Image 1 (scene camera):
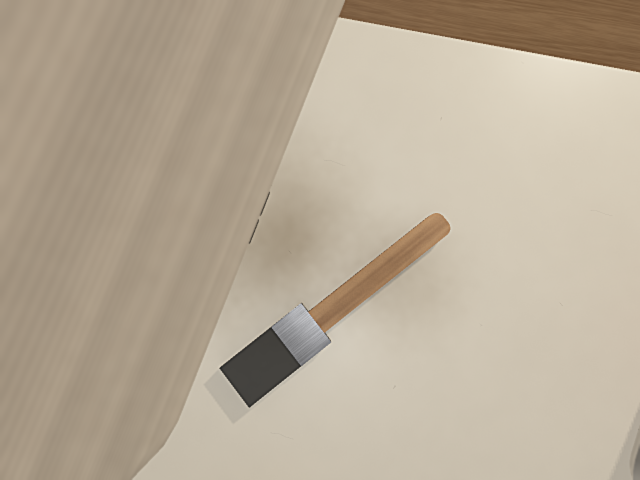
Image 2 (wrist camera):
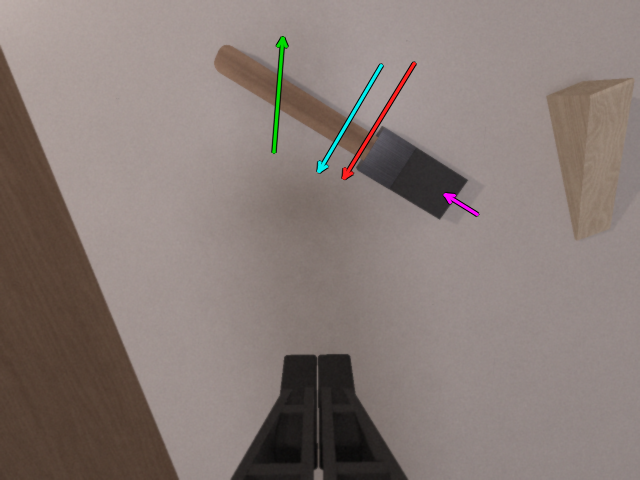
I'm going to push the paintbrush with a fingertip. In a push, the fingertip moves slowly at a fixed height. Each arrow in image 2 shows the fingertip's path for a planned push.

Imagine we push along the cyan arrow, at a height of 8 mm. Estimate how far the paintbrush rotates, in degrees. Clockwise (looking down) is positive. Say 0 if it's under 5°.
-31
